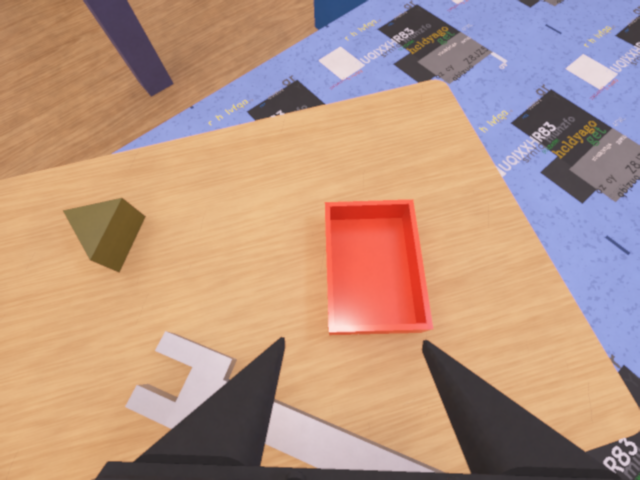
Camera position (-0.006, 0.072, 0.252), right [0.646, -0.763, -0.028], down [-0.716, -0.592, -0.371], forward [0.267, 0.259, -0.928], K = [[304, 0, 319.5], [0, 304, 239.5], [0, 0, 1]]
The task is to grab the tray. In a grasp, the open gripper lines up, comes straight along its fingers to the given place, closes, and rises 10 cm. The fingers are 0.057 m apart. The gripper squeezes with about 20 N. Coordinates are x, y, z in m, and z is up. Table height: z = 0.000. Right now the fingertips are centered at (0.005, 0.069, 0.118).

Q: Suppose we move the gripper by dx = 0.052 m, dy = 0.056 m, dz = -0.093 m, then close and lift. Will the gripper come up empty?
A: No

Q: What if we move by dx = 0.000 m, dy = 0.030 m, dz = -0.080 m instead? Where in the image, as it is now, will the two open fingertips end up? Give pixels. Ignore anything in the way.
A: (269, 319) and (351, 321)

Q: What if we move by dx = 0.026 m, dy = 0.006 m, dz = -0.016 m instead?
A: (316, 293) and (432, 294)

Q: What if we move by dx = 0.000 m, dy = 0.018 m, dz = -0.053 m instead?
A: (275, 327) and (371, 329)

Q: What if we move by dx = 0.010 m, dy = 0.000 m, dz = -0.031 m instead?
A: (305, 330) and (415, 332)

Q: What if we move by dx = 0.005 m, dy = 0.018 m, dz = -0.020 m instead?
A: (270, 312) and (385, 314)

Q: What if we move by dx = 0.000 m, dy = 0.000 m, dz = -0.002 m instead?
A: (285, 342) and (420, 345)

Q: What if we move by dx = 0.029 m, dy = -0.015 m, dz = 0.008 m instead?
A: (357, 307) and (499, 310)

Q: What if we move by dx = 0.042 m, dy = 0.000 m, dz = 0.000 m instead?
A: (347, 267) and (474, 269)
